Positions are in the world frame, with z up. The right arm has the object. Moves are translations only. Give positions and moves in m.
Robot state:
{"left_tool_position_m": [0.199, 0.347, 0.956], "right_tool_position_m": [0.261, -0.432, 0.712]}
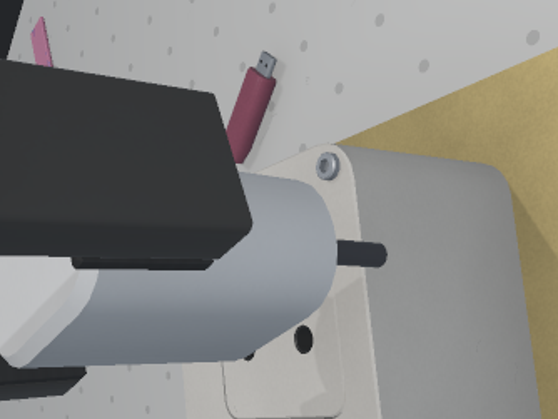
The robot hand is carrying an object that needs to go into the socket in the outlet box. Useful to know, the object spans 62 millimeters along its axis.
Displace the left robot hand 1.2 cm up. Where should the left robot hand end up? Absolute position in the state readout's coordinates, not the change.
[0.199, 0.347, 0.968]
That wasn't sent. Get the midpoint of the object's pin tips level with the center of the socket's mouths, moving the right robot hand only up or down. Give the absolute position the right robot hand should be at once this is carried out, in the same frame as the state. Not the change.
[0.261, -0.432, 0.710]
